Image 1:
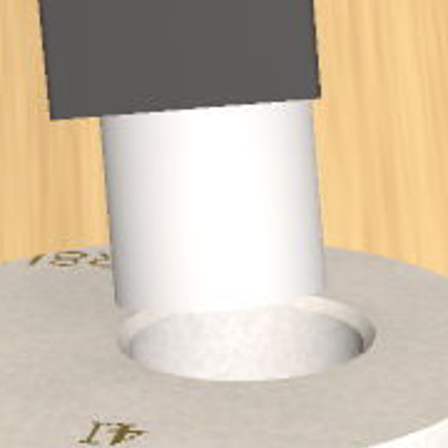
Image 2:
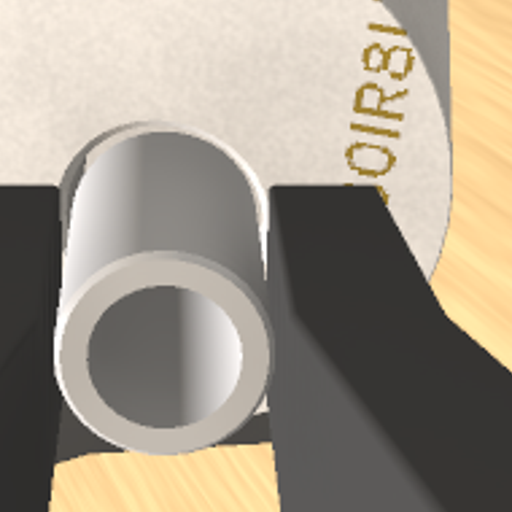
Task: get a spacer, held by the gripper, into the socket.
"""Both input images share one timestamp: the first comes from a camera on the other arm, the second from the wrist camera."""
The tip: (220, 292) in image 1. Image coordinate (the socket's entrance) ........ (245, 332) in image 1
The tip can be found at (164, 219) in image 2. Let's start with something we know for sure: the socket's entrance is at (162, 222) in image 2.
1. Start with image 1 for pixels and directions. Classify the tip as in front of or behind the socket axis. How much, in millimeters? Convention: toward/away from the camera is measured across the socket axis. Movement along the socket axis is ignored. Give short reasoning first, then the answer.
Image 1: tip at (220, 292), socket at (245, 332)
Image 2: tip at (164, 219), socket at (162, 222)
Let g be the gap along the axis, d the offset away from image 1's camera, and s the offset to the right in image 1
s ≈ -2.0 mm
In image 1 it looks 3.4 mm out along the axis: 0.94 g + 0.34 d = 3.4
In image 2 it looks 0.1 mm across the axis (right is positive): 0.94 d + 0.35 s = 0.1
Solving: g = 3.3 mm, d = 0.9 mm
=> 0.9 mm behind
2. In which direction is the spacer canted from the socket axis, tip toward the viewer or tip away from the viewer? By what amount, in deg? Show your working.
If it were straight, the spacer would be seen about 72° from end-on
It's seen about 81° from end-on
Its rear end leans 81 - 72 = 9° away from the viewer, so its tip points toward the viewer
=> 9° toward
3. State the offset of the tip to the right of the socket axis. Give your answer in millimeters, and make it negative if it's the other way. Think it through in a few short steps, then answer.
Tip at (220, 292), socket at (245, 332)
Gap along the axis ≈ 3.3 mm
Pushed straight in, it lands at (221, 329)
Its miss has a component of 23.6 px to the left
Scale that way ≈ 11.78 px/mm
Offset = 23.6 / 11.78 = 2.0 mm
=> -2.0
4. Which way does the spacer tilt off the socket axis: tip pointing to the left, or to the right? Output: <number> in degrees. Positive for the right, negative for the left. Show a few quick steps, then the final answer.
Tip at (220, 292)
10 mm back along its center line: (210, 175)
If it were straight, that would be at (216, 178)
The difference has a component of 6.3 px to the left
At about 11.89 px/mm, that's 6.3 / 11.89 = 0.5 mm
Its rear end leans asin(0.5 / 10) = 3° that way, so its tip points to the right
=> 3
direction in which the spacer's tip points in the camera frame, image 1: [0.08, 1.00, 0.03]
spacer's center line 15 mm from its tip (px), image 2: (164, 288)
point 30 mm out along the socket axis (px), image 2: (103, 391)
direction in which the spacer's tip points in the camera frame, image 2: [0.00, -0.19, 0.98]
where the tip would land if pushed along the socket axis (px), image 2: (169, 204)
